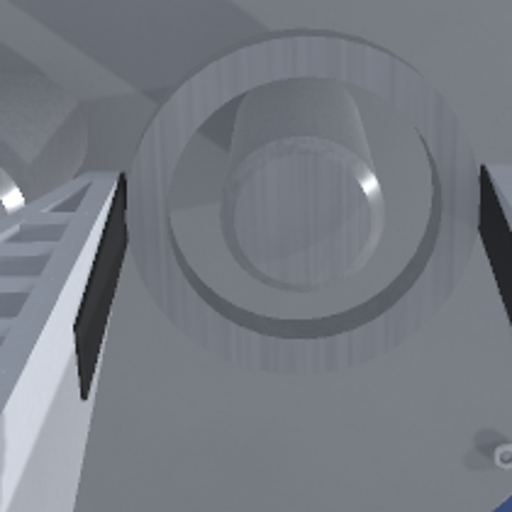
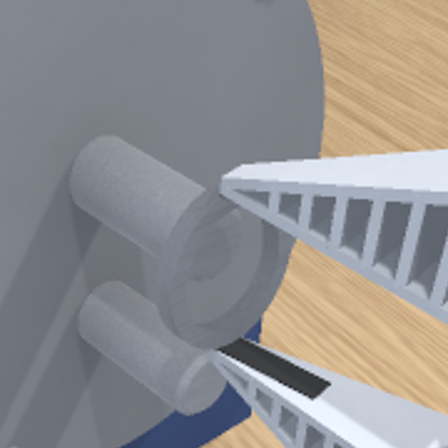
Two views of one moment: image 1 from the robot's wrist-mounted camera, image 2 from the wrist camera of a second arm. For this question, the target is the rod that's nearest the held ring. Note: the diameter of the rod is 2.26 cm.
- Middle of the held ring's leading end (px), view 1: x=301, y=197
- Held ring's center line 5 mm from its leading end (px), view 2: x=231, y=269
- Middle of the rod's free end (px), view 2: x=217, y=246
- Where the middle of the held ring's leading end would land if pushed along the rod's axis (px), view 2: x=203, y=253
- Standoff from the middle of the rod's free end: 0.0056 m
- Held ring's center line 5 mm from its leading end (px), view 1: x=305, y=209
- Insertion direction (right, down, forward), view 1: [-0.03, -0.25, 0.97]
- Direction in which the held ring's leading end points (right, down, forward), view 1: [-0.10, -0.25, 0.96]
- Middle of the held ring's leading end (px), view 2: x=217, y=262
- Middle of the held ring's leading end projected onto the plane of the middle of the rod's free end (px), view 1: x=301, y=184
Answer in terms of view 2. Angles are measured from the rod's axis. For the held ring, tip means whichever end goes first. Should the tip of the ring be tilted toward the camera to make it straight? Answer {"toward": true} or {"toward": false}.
{"toward": true}
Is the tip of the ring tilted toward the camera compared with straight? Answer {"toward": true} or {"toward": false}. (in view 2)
{"toward": false}
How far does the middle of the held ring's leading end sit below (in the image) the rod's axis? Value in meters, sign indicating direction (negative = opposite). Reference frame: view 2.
+0.0034
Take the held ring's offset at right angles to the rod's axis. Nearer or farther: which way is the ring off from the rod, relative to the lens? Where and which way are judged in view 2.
Nearer
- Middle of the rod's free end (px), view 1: x=302, y=220
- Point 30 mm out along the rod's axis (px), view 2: x=298, y=296
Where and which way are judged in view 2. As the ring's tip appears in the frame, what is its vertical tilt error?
Tip tilted down
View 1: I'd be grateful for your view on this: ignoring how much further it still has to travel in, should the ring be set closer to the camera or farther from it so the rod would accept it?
farther
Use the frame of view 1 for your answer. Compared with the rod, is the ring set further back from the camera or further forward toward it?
Further forward
